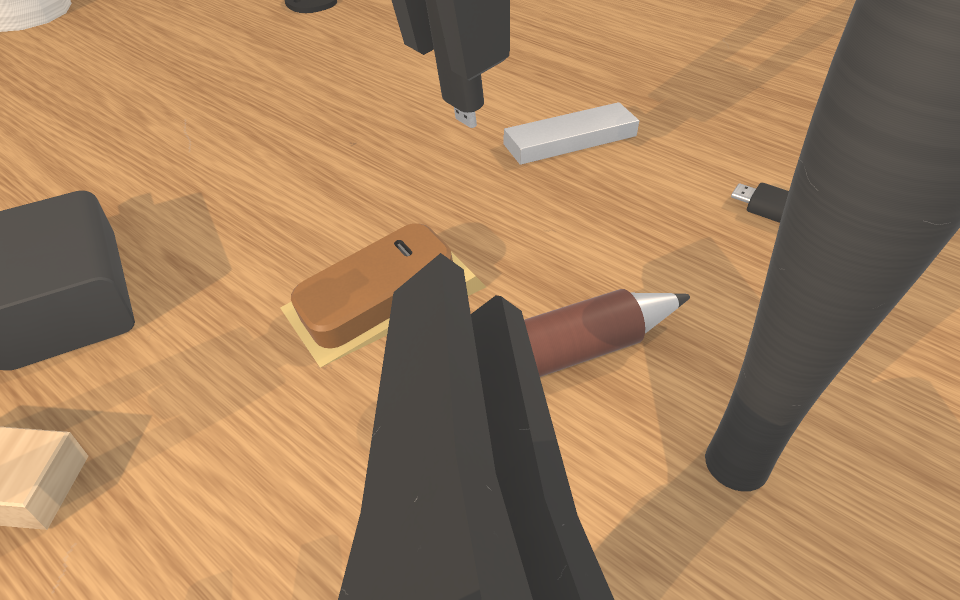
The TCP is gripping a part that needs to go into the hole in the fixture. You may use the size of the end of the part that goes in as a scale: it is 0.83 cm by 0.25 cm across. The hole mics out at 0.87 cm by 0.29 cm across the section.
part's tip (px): (466, 121)
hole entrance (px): (403, 247)
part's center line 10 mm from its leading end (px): (461, 91)
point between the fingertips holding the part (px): (456, 55)
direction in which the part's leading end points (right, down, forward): [0.11, 0.64, 0.76]
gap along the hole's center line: 33 mm
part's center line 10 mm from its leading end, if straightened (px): (461, 91)
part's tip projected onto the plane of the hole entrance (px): (478, 207)
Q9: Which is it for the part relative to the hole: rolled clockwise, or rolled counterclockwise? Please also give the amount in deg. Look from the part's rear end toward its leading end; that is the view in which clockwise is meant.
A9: counterclockwise, 6°
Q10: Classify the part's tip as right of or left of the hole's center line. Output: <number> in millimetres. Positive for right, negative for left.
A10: 26
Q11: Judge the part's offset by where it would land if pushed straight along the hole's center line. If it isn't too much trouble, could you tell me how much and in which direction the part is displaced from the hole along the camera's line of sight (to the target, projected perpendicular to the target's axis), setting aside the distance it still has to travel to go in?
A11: 12 mm away from the camera
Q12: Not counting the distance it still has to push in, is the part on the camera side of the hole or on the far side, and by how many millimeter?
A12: On the far side, 12 mm.
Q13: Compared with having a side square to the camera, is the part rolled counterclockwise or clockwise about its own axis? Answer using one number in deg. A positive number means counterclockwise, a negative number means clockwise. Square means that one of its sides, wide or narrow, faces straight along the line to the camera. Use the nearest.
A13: 35
